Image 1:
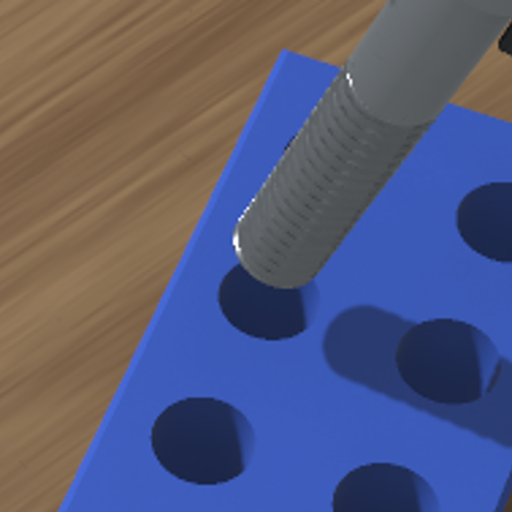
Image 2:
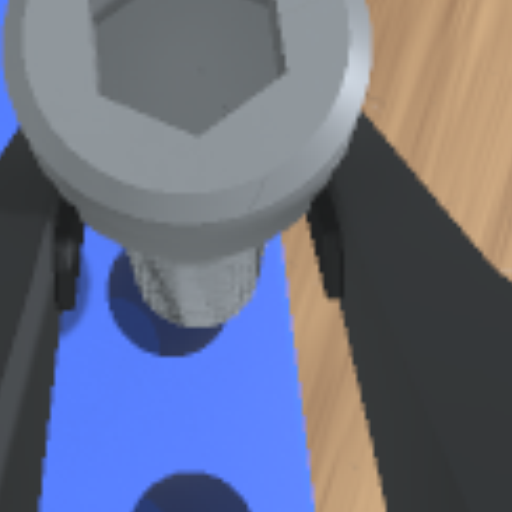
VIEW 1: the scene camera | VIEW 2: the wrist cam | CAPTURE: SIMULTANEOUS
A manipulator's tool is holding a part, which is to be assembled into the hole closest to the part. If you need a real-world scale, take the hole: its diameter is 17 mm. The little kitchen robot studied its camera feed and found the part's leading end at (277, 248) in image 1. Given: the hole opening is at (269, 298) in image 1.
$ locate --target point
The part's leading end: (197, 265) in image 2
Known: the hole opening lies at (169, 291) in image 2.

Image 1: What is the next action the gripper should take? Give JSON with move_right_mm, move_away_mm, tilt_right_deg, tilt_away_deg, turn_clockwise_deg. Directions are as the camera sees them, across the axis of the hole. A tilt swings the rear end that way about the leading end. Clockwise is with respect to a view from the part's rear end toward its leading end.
{"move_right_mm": 1.0, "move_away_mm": 0.7, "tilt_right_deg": -12, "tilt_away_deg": 1, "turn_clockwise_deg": 0}
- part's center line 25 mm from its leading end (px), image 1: (339, 161)
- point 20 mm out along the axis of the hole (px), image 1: (291, 224)
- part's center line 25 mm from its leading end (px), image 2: (195, 226)
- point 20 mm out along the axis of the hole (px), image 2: (200, 262)
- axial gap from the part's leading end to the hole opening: 1.40 cm
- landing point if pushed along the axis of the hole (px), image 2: (176, 285)
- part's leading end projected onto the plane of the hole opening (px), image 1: (262, 299)
